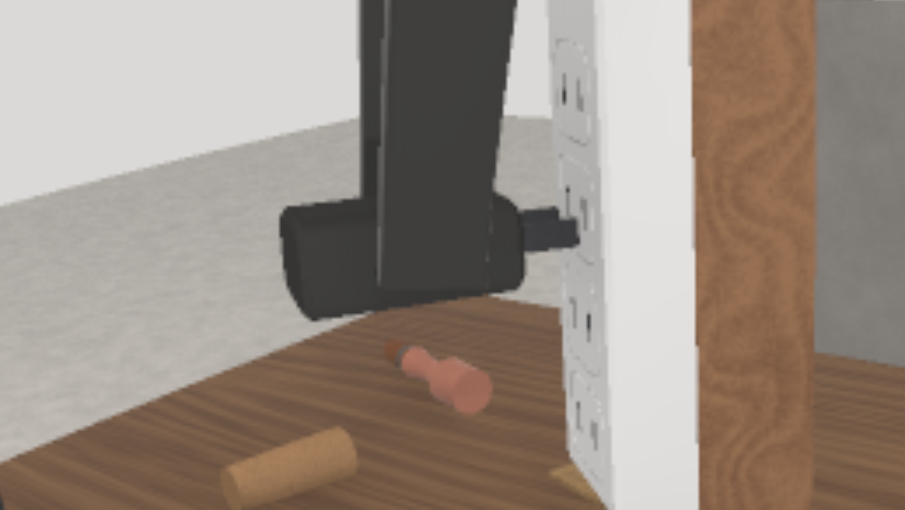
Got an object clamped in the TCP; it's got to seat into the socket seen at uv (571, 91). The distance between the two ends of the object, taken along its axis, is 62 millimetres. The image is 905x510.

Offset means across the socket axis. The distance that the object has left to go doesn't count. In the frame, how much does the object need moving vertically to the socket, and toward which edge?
29.3 mm, toward the top edge
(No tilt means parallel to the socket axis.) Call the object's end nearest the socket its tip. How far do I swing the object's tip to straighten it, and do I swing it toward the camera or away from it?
5.1°, toward the camera
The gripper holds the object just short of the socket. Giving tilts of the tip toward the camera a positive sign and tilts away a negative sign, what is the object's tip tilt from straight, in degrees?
-5.1°
